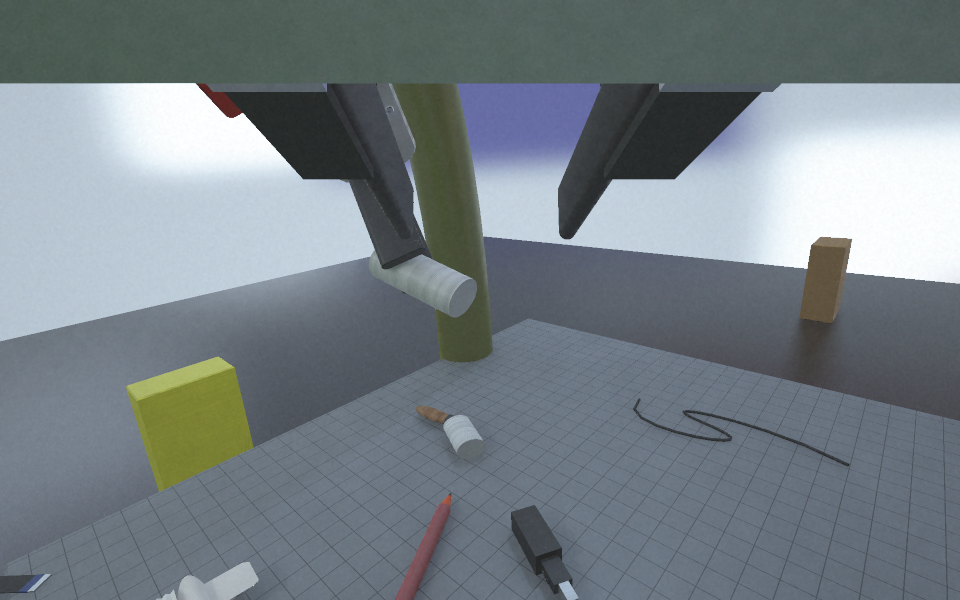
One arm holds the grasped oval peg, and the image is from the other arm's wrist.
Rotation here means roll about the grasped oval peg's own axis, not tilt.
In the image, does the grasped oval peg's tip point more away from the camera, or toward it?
Toward
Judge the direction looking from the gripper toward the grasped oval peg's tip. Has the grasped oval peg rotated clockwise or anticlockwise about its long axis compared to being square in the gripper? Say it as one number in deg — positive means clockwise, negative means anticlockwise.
22
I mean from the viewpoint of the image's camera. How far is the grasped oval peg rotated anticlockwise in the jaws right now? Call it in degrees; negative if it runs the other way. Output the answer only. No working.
22
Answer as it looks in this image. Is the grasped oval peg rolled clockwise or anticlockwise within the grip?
Anticlockwise
